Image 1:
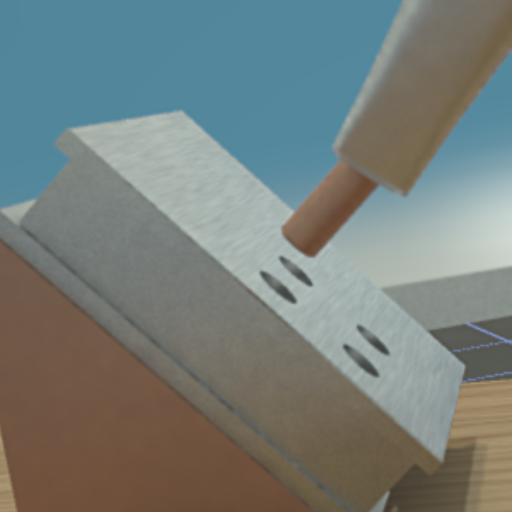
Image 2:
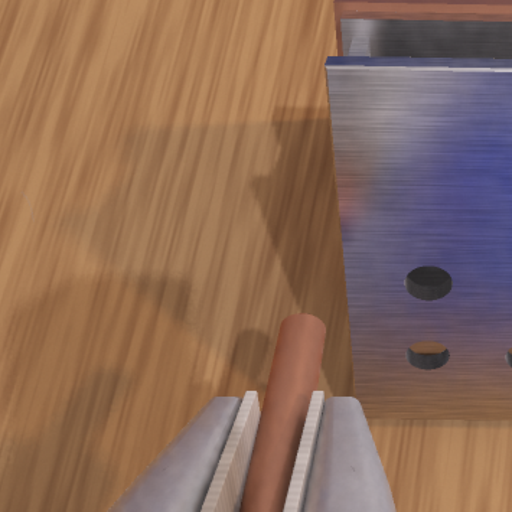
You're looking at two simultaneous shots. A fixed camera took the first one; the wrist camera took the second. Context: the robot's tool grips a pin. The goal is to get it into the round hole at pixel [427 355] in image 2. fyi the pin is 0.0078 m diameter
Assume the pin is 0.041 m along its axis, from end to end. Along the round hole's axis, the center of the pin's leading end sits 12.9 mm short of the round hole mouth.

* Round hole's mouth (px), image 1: [361, 360]
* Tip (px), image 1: [295, 244]
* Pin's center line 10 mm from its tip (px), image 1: [333, 202]
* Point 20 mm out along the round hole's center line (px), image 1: [430, 285]
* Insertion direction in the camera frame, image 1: [-0.68, 0.71, 0.19]
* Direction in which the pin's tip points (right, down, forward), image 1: [-0.68, 0.72, 0.15]
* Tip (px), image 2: [303, 326]
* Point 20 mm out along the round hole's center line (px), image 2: [426, 442]
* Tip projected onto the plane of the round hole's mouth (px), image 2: [315, 274]
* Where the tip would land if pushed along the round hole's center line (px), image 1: [248, 298]

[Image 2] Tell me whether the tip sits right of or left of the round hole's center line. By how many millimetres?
24.1 mm left

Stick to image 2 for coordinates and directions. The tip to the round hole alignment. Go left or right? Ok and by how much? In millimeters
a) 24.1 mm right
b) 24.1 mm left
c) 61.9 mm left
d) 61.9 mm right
a

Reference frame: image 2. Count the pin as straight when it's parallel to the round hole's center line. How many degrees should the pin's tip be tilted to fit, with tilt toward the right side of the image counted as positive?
2°

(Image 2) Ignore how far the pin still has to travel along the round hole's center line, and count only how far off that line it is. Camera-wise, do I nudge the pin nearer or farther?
farther

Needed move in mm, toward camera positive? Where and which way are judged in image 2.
-20.6 mm
